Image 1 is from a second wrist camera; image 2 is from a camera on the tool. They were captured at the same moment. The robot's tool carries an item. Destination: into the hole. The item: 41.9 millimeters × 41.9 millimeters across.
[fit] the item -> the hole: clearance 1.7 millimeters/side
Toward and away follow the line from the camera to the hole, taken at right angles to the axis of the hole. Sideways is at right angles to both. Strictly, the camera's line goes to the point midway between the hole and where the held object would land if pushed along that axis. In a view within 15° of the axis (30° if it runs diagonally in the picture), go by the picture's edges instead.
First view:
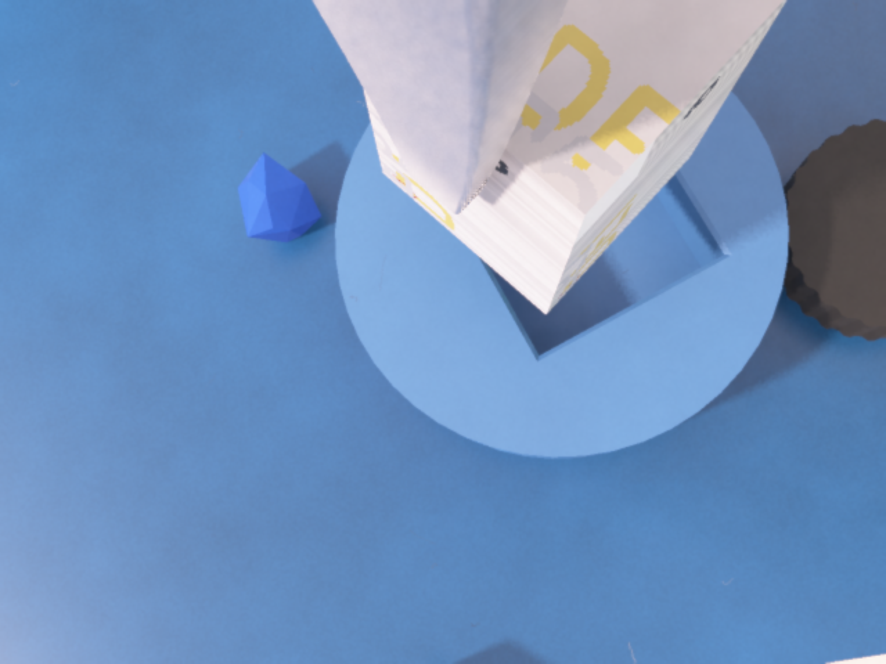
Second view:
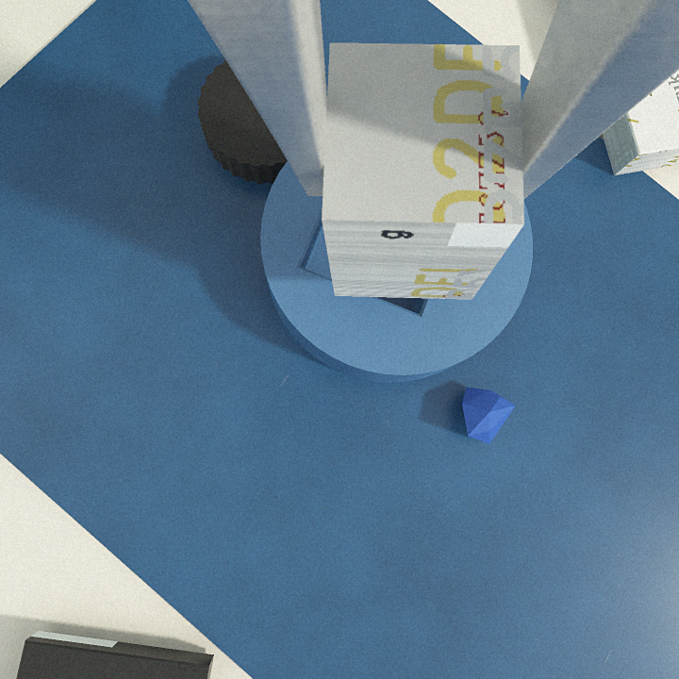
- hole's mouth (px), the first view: (579, 215)
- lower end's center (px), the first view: (536, 165)
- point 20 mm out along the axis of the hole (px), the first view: (583, 188)
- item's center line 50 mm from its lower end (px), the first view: (562, 34)
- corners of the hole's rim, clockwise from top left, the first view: (440, 179), (618, 80), (725, 253), (539, 355)
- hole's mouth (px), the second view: (382, 232)
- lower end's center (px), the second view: (404, 233)
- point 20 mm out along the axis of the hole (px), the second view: (390, 211)
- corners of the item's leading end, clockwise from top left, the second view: (339, 169), (471, 172), (472, 299), (334, 295)
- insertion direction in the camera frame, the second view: [-0.07, 0.16, 0.98]
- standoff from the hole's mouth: 25 mm
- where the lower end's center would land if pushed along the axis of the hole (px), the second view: (392, 257)
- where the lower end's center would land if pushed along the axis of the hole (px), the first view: (537, 202)
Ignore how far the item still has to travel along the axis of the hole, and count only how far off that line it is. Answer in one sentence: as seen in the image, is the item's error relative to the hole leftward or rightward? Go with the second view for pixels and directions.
Its error is rightward.
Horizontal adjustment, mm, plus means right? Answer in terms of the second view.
-7 mm
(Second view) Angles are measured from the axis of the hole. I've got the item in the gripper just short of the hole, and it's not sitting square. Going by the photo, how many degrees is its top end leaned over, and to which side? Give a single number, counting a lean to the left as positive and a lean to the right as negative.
6°
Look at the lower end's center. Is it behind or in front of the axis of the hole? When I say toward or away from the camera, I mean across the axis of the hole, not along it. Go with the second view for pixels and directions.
in front
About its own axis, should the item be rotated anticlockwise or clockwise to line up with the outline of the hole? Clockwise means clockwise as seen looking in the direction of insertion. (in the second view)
clockwise
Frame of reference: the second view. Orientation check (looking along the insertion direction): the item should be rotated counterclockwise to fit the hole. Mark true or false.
False
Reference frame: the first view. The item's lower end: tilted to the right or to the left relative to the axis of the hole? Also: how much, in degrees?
left, 5°
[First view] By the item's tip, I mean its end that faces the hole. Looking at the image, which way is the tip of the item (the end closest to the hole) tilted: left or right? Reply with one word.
left
